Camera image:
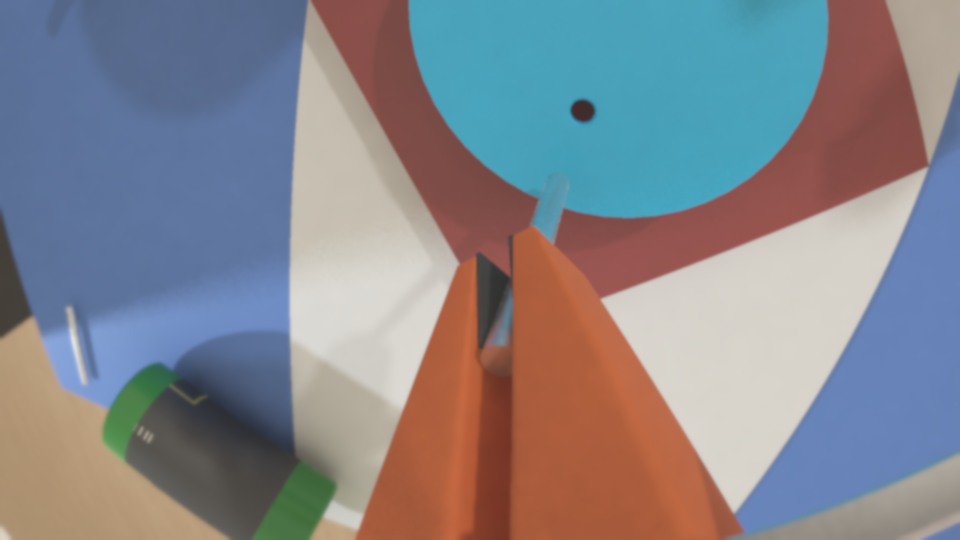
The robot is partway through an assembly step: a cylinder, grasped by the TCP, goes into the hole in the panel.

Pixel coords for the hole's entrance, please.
(582, 112)
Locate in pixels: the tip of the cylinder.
(557, 183)
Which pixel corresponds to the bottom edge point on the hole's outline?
(581, 124)
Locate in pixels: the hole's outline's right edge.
(595, 112)
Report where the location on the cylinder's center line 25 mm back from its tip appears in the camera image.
(543, 227)
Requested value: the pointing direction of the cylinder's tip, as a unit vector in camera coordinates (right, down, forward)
[0.24, -0.49, 0.84]
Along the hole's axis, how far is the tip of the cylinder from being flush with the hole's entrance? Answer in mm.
Hard to tell when looking along the axis: probably 0 to 10 mm. A side view would settle it.
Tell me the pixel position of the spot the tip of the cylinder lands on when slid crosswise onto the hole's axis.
(581, 117)
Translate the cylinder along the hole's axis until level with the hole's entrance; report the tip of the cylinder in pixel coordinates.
(559, 174)
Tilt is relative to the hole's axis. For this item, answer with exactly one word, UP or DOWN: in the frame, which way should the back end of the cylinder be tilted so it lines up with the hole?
UP
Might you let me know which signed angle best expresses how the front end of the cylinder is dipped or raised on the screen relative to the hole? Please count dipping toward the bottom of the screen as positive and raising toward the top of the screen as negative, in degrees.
-5°
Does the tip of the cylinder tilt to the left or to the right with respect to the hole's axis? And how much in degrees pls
2 deg right
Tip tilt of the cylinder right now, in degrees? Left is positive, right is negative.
-2°
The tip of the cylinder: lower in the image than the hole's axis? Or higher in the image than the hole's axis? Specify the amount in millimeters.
17.0 mm lower
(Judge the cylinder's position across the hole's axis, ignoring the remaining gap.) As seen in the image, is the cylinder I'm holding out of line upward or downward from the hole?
downward
